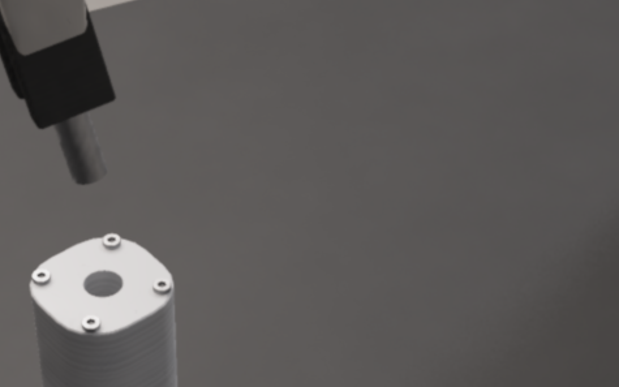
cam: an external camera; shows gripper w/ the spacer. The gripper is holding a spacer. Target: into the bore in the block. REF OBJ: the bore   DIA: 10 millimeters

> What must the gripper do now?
Tilt the spacer's rear end 12° right and 7° towards the camera, pivoting on its tip. Shift the spacer 1.1 mm right and 2.5 mm away from the camera. Then guide it straight in.
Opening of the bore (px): (103, 283)
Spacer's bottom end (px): (89, 173)
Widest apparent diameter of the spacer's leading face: 37 px
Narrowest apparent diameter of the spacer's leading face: 19 px
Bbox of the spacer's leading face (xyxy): [72, 163, 107, 184]
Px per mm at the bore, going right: 4.1
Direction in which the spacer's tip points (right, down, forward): [0.18, 0.74, 0.64]
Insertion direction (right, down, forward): [-0.04, 0.70, 0.72]
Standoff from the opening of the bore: 37.0 mm
